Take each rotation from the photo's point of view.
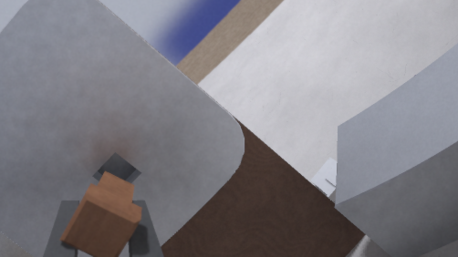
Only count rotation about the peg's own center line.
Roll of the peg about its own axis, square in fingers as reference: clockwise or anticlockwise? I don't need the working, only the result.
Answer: Clockwise
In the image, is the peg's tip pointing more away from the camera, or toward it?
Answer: Away
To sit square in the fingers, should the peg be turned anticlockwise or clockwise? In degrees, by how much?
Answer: Anticlockwise, 26.7°
